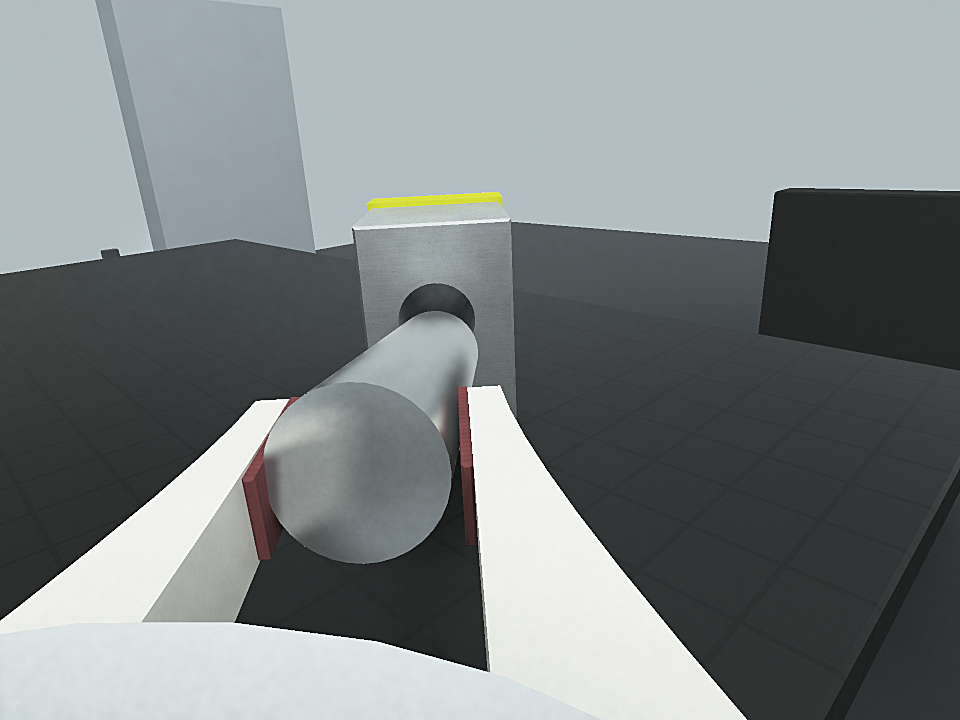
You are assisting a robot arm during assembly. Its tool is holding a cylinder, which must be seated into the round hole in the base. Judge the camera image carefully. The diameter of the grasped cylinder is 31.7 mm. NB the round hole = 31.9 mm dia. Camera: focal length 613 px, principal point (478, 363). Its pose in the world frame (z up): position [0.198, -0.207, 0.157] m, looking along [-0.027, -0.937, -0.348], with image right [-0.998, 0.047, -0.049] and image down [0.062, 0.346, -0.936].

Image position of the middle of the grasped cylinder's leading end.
(435, 353)

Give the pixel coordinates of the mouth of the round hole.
(436, 320)

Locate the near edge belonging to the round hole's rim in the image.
(439, 283)

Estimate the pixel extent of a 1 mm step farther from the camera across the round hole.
2.3

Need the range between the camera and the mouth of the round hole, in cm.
25.6 cm

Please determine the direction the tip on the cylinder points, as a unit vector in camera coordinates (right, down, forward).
[0.03, -0.17, 0.98]

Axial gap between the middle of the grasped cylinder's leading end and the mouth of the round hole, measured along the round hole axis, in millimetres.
28.7 mm

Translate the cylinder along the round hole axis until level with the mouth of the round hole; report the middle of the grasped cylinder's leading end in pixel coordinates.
(437, 330)

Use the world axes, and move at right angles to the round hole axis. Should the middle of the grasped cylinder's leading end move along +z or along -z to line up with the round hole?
+z

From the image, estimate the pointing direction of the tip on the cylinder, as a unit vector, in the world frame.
[-0.07, -0.98, -0.18]

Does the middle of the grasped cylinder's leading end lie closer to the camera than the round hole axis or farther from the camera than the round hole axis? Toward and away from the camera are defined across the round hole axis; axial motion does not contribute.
Farther

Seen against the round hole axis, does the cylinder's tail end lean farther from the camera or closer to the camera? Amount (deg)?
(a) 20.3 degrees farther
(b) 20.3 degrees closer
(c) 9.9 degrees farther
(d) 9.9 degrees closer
d

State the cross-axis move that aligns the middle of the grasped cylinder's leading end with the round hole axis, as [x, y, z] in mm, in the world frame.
[-0.2, 0.0, 4.2]
